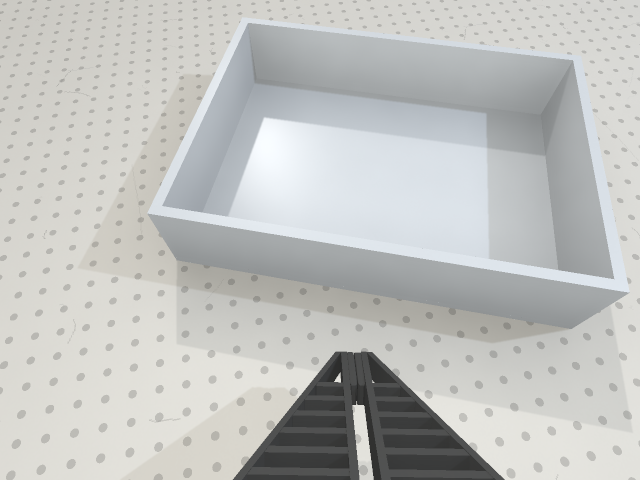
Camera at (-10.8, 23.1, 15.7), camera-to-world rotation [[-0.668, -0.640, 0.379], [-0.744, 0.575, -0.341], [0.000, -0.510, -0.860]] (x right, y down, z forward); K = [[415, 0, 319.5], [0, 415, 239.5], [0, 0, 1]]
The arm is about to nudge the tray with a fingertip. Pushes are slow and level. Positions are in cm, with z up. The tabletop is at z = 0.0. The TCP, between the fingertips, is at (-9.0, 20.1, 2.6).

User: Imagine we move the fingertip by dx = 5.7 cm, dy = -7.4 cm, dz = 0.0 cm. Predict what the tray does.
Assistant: It slides along with almost no turn.
